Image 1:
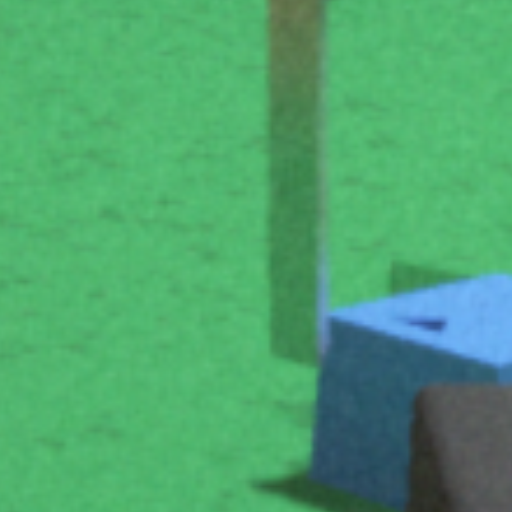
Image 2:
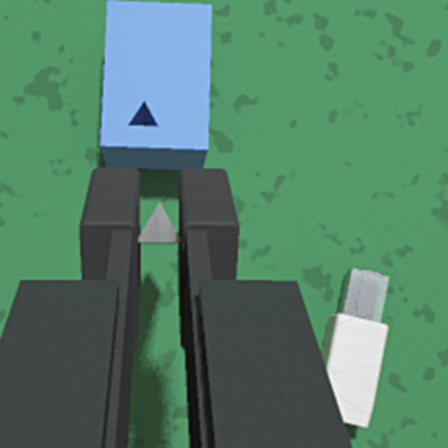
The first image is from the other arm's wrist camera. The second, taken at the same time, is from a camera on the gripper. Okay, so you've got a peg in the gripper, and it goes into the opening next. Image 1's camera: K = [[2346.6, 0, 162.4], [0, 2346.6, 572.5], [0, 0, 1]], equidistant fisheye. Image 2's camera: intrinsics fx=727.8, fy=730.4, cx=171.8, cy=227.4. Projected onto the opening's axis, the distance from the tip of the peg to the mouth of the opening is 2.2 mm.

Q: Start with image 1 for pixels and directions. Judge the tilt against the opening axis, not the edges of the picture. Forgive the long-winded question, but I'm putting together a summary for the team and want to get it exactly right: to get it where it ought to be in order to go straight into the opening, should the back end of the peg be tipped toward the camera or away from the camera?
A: Away
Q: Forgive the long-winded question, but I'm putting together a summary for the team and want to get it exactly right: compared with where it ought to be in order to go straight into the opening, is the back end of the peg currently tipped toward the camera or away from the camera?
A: Toward
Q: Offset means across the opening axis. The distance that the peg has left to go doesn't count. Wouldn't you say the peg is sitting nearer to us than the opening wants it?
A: Yes
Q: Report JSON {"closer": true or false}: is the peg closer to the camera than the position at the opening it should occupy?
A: {"closer": true}
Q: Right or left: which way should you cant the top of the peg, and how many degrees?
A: Right, 4 degrees
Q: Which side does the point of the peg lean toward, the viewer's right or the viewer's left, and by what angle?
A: The viewer's right, 4°
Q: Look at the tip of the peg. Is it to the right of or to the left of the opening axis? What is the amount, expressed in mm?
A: left, 16.5 mm
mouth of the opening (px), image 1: [427, 323]
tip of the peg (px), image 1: [304, 356]
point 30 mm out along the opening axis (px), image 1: [447, 122]
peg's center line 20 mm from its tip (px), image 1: [305, 213]
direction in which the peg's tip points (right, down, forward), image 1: [0.02, 0.89, 0.46]
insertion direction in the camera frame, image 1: [-0.07, 0.93, 0.36]
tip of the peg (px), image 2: [159, 236]
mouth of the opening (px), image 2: [143, 117]
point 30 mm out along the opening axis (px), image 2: [141, 80]
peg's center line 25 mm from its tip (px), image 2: [159, 234]
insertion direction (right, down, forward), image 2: [-0.02, 0.16, 0.99]
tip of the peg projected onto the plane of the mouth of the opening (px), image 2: [159, 237]
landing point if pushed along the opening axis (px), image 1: [303, 372]
